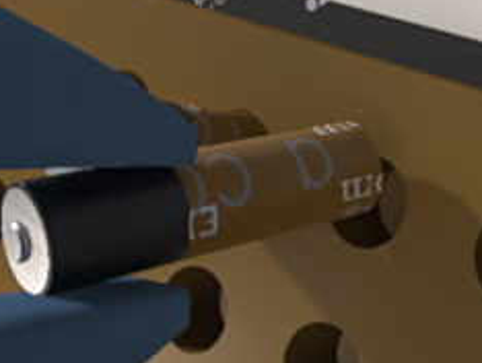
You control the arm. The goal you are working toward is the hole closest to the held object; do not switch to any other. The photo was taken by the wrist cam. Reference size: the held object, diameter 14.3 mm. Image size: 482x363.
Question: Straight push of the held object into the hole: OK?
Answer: Not yet. Swing the held object's rear end 13° toward the top of the picture and 18° to the near side, pivoting on its tip. Shift the held object 5 mm toward the bottom of the picture and 1 mm to the far side. Then guide it straight in.
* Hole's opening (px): (366, 201)
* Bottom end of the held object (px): (353, 167)
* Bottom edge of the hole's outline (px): (364, 249)
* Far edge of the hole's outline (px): (327, 199)
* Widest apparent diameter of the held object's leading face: 93 px
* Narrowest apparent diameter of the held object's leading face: 56 px
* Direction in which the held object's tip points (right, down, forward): [0.68, -0.15, 0.72]
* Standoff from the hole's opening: 5 mm
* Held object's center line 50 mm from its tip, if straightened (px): (98, 150)
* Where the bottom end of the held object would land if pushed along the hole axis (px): (371, 168)
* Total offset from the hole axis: 5 mm
